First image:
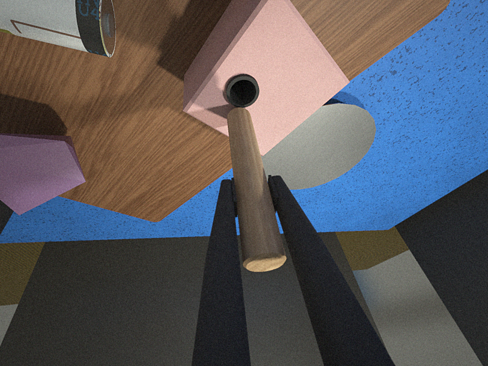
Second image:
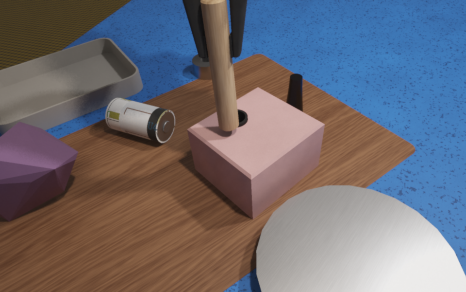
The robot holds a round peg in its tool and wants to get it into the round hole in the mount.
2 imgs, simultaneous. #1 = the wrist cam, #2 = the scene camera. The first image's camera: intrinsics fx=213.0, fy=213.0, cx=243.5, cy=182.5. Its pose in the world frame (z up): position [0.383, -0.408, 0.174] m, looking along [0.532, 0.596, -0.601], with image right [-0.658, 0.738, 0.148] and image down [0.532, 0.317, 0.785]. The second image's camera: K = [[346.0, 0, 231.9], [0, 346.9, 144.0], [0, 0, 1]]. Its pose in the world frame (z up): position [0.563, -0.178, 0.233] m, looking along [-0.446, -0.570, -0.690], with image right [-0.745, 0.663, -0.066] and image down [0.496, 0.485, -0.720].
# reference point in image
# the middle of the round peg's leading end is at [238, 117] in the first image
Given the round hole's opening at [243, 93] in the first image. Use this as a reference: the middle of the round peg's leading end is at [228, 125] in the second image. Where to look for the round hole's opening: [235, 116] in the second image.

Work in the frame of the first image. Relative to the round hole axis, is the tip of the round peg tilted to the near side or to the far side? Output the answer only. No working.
far side
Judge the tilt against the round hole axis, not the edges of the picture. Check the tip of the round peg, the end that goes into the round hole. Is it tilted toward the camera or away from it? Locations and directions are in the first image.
Away from it
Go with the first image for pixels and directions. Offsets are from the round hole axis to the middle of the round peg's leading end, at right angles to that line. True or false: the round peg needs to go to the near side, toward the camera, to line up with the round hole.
True
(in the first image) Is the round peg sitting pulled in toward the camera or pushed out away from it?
Pushed out away from the camera, 14 mm.
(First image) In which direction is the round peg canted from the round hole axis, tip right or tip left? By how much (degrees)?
1° right
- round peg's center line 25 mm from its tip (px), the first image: [243, 141]
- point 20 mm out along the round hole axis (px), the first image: [248, 112]
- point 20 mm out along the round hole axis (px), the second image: [233, 96]
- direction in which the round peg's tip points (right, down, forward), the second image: [0.09, 0.77, 0.64]
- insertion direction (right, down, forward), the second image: [0.07, 0.72, 0.69]
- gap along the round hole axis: 3 mm
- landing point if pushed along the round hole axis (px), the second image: [229, 129]
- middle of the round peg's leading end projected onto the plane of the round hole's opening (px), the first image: [238, 114]
